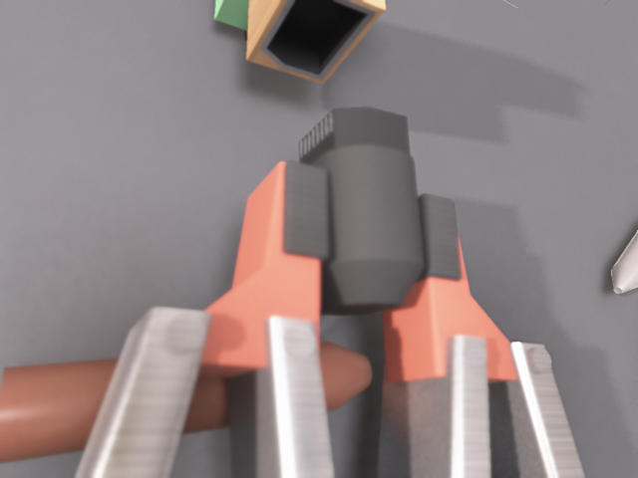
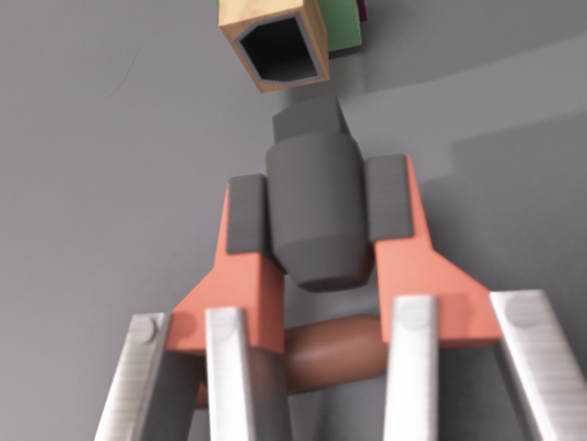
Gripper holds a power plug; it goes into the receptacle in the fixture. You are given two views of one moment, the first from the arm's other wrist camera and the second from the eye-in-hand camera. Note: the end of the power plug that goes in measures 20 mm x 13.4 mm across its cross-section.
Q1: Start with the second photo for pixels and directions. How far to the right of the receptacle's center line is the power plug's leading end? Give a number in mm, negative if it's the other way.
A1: 6.9
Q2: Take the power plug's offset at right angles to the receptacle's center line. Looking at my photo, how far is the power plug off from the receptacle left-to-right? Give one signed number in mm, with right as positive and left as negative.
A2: +6.9 mm
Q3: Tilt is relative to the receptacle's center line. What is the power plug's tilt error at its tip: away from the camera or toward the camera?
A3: The tip is off by 2° toward the camera.
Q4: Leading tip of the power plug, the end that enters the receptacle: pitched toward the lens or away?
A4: Toward the lens
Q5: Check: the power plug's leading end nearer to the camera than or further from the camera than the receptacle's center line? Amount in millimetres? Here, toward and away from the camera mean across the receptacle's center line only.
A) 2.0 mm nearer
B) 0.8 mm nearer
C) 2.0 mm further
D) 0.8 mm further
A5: A
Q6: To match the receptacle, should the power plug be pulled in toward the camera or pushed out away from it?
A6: Pushed out
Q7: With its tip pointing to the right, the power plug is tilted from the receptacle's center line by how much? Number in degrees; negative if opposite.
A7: -4
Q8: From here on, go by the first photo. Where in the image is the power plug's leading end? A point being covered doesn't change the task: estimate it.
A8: (346, 132)
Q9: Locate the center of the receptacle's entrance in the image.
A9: (311, 36)
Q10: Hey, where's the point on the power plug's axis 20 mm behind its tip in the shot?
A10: (351, 233)
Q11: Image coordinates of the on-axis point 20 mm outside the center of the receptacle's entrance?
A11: (312, 124)
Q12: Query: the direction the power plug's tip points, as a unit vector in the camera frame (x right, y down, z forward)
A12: [-0.04, -0.96, 0.26]
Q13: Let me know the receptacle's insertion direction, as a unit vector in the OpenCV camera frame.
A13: [-0.02, -0.94, 0.34]
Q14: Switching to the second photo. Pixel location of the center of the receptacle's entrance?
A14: (279, 55)
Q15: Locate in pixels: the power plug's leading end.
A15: (313, 124)
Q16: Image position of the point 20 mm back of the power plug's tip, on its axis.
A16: (324, 215)
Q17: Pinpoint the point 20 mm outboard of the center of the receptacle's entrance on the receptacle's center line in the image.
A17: (280, 132)
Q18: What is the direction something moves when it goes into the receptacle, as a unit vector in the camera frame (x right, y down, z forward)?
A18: [-0.03, -0.94, 0.35]
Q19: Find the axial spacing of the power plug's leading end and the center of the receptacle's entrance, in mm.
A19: 19.7
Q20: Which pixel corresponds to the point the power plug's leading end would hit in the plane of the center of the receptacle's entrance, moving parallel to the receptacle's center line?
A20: (309, 48)
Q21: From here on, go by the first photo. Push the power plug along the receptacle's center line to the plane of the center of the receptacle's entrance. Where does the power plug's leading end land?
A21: (343, 47)
